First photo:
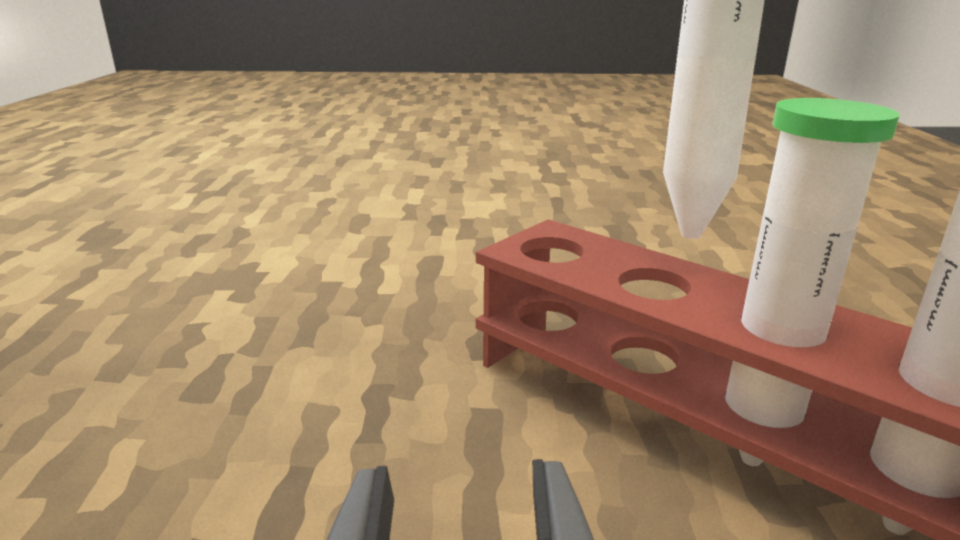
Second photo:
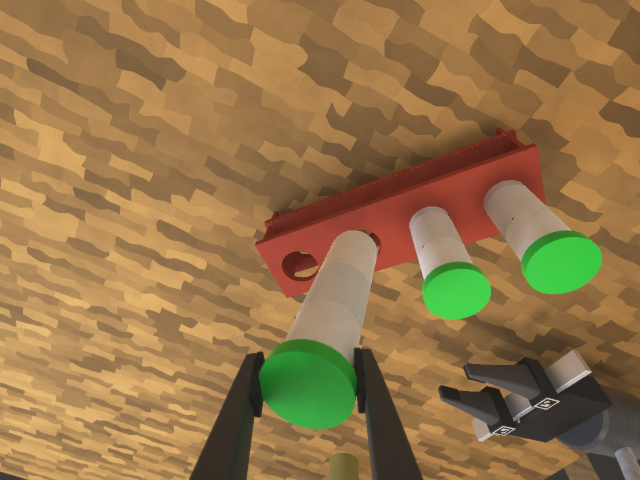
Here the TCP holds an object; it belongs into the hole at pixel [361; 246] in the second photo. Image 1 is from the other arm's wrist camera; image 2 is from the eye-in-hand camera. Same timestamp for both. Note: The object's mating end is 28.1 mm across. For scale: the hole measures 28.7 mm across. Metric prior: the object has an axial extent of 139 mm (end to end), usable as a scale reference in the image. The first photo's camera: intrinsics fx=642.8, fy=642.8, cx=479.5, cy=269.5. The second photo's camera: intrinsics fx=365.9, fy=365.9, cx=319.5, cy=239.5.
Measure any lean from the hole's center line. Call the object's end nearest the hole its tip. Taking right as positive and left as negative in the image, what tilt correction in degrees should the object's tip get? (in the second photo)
-8.3°
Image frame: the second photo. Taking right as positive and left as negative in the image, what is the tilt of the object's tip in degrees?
8.3°
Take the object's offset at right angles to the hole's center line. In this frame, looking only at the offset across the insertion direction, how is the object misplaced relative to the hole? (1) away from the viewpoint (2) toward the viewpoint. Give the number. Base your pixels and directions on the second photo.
2
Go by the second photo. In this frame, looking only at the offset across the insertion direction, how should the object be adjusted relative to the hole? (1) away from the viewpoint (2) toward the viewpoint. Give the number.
1
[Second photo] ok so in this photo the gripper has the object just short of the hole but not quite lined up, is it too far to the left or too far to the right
too far to the left
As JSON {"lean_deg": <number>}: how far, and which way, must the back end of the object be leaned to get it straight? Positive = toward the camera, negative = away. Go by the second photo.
{"lean_deg": -8.2}
